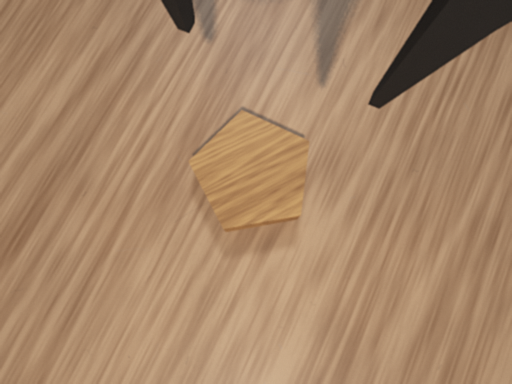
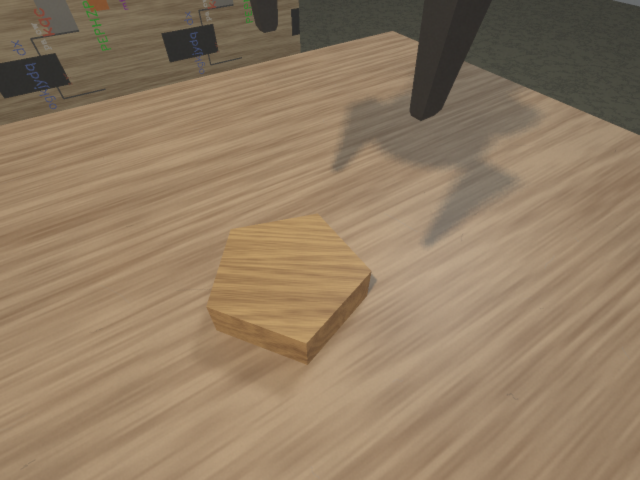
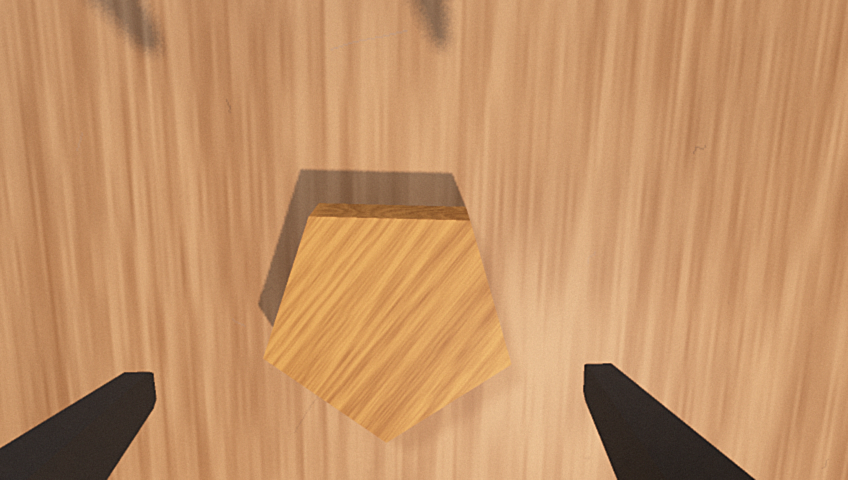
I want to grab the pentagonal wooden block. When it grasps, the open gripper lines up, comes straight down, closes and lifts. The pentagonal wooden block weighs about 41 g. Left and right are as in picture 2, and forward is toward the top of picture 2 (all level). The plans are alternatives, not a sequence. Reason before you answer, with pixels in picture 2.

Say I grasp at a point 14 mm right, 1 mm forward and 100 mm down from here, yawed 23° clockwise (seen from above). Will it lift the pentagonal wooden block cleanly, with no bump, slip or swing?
Open fingertips: (337, 221) and (376, 331)
Their height above the table: 3 mm
Way in: clear.
The fingers overlap it by 16 mm from their tips.
They meet a corner or a slope.
That's too steep for friction to hold.
Answer: No

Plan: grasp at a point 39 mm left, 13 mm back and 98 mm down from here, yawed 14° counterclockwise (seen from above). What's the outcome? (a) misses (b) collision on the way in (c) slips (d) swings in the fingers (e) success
Open fingertips: (199, 252) and (299, 334)
Their height above the table: 5 mm
Way in: a finger hits the pentagonal wooden block at (294, 321).
Answer: b

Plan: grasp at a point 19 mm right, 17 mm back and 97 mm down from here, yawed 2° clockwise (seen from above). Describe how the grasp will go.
Open fingertips: (323, 248) and (420, 358)
Their height above the table: 6 mm
Way in: a finger hits the pentagonal wooden block at (328, 228).
Answer: A finger hits the pentagonal wooden block on the way in.

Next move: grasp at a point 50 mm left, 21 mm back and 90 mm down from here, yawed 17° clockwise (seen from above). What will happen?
Open fingertips: (205, 240) and (225, 371)
Their height above the table: 13 mm
Way in: clear.
The fingers overlap it by 7 mm from their tips.
They meet a corner or a slope.
That's too steep for friction to hold.
Answer: It slips out as the fingers close.

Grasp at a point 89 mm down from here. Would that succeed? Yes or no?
Open fingertips: (287, 215) and (375, 309)
Their height above the table: 14 mm
Way in: clear.
The fingers overlap it by 6 mm from their tips.
Width at the pads: 52 mm
Once gripped, the pads press on it about 20° from head-on.
Weight: about 41 g
Center of mass: (288, 280), 21 mm horizontally from the middle of where it's gripped
The pads can hold that.
Answer: Yes

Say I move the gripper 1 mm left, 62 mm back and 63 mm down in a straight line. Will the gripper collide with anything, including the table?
Path of the gripper's tip: (330, 64) to (326, 357)
Height above the table: 103 mm to 40 mm
Nothing is in the way.
Answer: No
